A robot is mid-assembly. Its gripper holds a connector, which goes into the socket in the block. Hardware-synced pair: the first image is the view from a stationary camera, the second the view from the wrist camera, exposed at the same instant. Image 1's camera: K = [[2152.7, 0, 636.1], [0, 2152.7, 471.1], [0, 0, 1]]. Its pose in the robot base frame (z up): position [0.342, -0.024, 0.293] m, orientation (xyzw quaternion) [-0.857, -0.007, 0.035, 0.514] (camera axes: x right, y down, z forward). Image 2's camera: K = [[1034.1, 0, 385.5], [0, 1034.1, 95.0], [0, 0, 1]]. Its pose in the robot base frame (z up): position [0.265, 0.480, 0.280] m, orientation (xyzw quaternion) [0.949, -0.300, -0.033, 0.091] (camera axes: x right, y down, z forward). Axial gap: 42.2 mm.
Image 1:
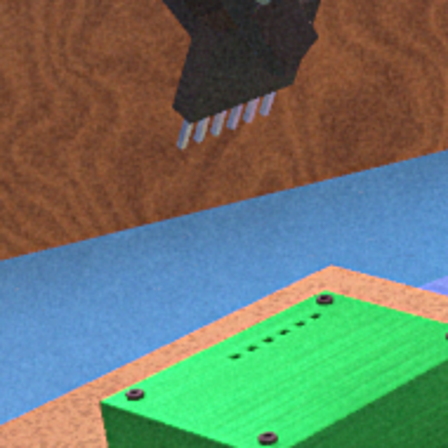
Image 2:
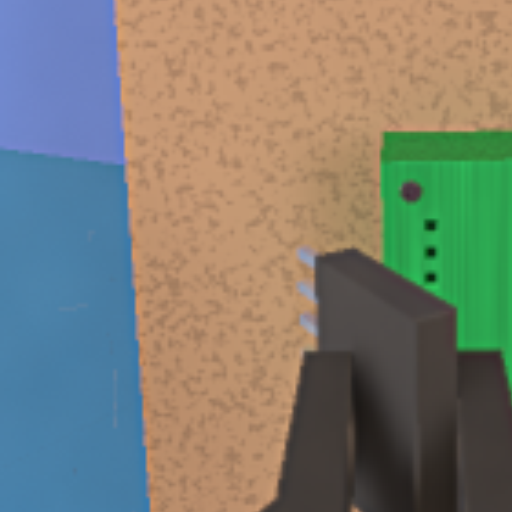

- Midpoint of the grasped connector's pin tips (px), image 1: x=223, y=129
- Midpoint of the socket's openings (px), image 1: x=275, y=335
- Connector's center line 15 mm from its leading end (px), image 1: x=238, y=79
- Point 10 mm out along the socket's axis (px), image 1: x=269, y=295
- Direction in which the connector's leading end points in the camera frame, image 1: [-0.36, 0.64, 0.68]
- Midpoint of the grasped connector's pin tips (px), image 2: x=305, y=334
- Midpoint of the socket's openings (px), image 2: x=431, y=292
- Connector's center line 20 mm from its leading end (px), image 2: x=372, y=389
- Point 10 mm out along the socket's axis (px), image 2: x=433, y=313
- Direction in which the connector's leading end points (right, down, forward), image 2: [-0.50, -0.15, 0.85]
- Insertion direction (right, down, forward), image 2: [0.01, -0.19, 0.98]
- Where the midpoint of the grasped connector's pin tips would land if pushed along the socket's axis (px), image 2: x=324, y=239
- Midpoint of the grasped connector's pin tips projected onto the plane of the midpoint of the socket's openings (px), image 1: x=248, y=301
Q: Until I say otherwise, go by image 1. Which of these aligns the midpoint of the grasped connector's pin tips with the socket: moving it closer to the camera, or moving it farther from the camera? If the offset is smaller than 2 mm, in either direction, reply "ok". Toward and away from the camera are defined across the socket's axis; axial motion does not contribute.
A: Closer
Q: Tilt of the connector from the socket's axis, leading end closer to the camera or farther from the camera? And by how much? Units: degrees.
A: 24 degrees farther
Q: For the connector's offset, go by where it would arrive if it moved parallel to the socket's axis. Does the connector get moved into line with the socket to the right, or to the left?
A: right
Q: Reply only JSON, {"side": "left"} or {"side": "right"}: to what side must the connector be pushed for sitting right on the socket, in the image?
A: {"side": "right"}
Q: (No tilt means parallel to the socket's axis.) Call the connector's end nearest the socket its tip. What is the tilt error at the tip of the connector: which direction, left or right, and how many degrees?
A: Left, 20°
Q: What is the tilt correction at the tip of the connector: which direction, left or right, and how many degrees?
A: Right, 20°
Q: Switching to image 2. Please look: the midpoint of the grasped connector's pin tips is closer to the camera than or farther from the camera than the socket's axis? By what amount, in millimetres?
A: 10 mm closer
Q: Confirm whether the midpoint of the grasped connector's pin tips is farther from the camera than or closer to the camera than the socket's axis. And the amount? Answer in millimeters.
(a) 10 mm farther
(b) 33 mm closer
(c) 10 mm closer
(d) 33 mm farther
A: c
